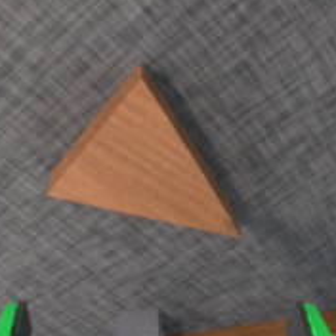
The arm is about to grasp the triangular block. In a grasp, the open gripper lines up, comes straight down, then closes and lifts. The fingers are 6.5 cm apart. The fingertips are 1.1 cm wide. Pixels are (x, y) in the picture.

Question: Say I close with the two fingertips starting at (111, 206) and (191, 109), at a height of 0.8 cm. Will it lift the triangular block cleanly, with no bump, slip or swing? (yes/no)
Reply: yes
